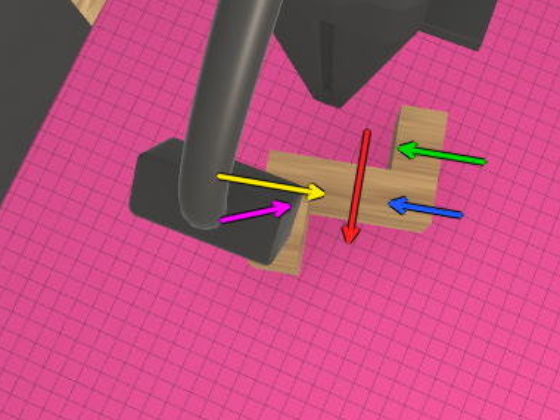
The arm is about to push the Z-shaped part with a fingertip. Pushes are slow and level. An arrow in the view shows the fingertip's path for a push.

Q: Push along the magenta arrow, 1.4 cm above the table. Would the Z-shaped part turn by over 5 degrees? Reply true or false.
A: false
